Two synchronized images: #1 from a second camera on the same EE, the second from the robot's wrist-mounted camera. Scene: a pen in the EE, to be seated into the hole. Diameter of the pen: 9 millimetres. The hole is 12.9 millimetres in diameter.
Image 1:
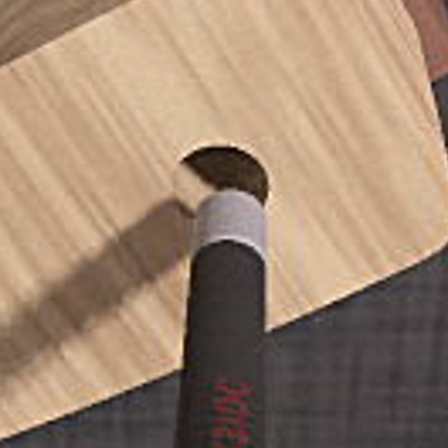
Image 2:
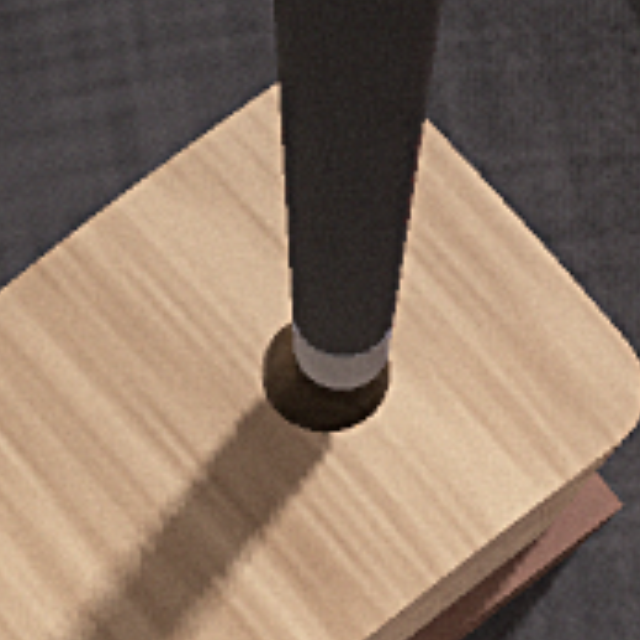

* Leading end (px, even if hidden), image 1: (230, 216)
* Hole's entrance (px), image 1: (220, 187)
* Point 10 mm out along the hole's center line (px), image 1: (218, 228)
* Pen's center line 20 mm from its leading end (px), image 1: (226, 308)
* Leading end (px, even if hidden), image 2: (341, 347)
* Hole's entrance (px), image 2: (325, 371)
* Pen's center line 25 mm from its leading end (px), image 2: (345, 260)
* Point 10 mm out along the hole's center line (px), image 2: (326, 343)
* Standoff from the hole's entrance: 7 mm
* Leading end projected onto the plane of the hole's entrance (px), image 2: (340, 368)
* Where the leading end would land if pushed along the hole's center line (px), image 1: (231, 186)
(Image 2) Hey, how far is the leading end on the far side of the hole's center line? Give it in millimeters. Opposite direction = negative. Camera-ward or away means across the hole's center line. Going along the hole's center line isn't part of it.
0
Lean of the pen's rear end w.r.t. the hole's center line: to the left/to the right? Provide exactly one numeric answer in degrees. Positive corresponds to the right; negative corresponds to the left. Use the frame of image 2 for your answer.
0
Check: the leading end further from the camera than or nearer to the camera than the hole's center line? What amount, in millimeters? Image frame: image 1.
0 mm
